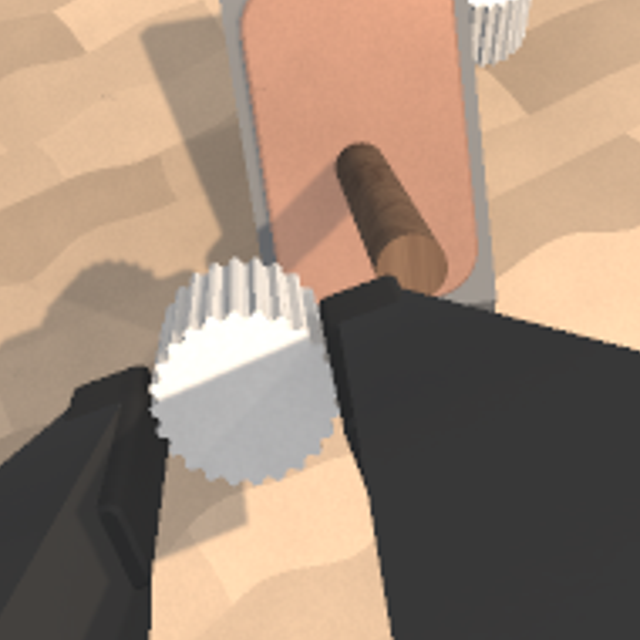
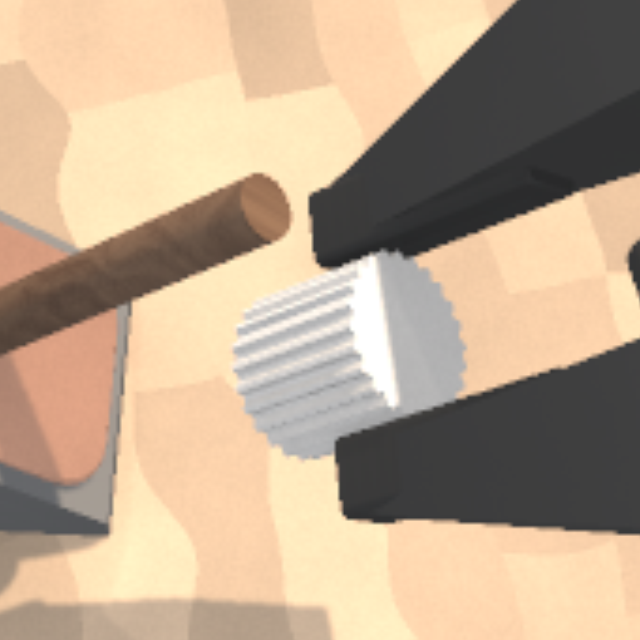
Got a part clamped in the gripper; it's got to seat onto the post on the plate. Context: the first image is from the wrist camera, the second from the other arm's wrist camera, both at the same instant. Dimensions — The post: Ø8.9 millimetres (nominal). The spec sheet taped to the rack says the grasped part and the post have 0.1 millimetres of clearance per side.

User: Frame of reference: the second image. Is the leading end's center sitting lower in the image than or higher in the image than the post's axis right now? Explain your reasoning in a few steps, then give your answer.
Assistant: Leading end at (292, 377), post at (266, 206)
Gap along the axis ≈ 0.9 mm
Pushed straight on, it lands at (286, 379)
Its miss has a component of 168.0 px down in the image
Scale that way ≈ 8.08 px/mm
Offset = 168.0 / 8.08 = 20.8 mm
So: Lower

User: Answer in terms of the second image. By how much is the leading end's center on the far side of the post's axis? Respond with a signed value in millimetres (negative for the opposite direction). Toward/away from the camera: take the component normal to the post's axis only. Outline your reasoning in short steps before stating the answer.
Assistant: The second image: leading end at (292, 377), post at (266, 206)
The first image: leading end at (244, 337), post at (411, 268)
Let g be the gap along the axis, d the offset away from the second image's camera, and s the offset downward in the second image
s ≈ 20.8 mm
In the second image it looks -5.4 mm out along the axis: 0.77 g + 0.64 d - 0.03 s = -5.4
In the first image it looks -1.7 mm out along the axis: 0.34 g + 0.9 d + 0.27 s = -1.7
Solving: g = 0.8 mm, d = -8.4 mm
So: -8.4
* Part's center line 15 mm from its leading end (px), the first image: (245, 385)
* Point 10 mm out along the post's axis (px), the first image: (425, 295)
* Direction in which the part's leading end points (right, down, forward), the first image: [-0.02, -0.30, 0.95]
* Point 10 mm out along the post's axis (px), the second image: (324, 181)
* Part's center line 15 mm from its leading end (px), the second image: (383, 345)
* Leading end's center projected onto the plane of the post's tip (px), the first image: (244, 334)

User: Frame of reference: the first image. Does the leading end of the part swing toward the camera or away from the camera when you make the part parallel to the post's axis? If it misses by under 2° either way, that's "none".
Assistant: none

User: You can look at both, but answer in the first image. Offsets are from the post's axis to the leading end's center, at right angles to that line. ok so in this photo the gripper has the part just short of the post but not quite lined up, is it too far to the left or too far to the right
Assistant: too far to the left

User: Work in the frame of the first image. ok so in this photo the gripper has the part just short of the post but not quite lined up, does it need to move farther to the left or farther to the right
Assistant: farther to the right
